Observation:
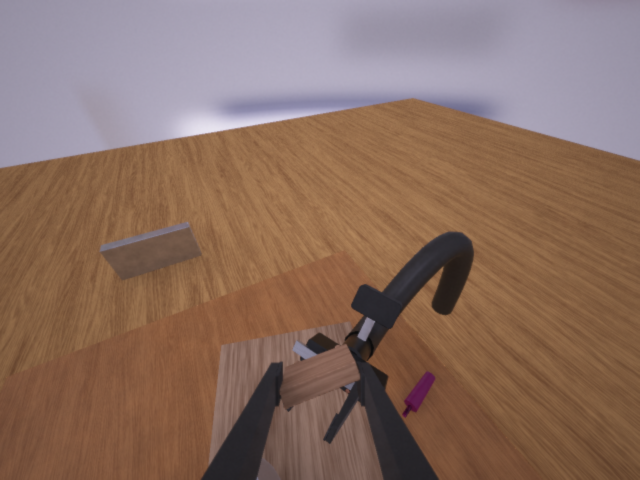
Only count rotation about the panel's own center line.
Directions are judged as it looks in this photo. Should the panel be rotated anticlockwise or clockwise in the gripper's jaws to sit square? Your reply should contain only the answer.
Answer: Clockwise
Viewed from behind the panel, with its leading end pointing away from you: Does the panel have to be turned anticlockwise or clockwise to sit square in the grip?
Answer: Clockwise
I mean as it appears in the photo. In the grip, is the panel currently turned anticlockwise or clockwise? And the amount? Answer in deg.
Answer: Anticlockwise, 20°
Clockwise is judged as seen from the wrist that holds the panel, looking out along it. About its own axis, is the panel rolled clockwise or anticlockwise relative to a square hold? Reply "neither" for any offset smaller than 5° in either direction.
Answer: Anticlockwise
